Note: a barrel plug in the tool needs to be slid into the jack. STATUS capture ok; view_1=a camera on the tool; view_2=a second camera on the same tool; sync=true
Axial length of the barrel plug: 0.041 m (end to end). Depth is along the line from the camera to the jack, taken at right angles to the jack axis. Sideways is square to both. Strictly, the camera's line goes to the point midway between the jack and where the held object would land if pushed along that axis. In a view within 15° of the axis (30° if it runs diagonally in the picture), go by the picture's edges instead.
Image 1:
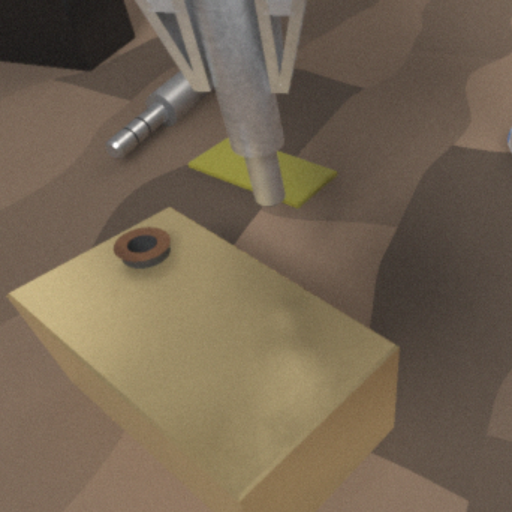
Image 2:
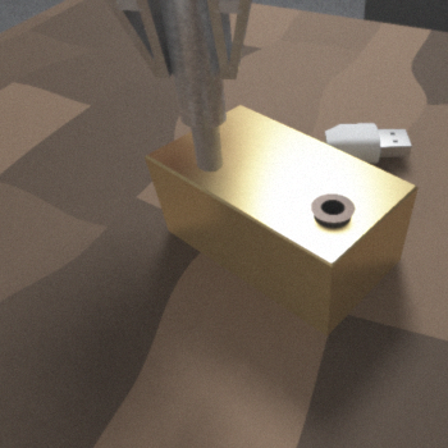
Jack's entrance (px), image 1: (142, 243)
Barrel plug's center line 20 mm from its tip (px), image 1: (244, 85)
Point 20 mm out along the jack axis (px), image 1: (100, 146)

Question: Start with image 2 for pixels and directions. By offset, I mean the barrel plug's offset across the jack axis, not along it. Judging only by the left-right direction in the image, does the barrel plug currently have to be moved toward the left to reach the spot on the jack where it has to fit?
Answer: No
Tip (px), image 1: (271, 200)

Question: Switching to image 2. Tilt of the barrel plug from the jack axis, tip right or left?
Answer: Left

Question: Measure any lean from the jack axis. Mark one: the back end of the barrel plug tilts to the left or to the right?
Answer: right
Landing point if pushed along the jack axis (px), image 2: (218, 205)
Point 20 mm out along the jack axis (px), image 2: (338, 126)
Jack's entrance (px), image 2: (332, 207)

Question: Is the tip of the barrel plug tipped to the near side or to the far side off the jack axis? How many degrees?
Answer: 1 degree to the near side
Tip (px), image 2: (210, 167)
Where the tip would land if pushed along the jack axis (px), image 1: (279, 246)
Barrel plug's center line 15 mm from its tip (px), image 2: (200, 96)
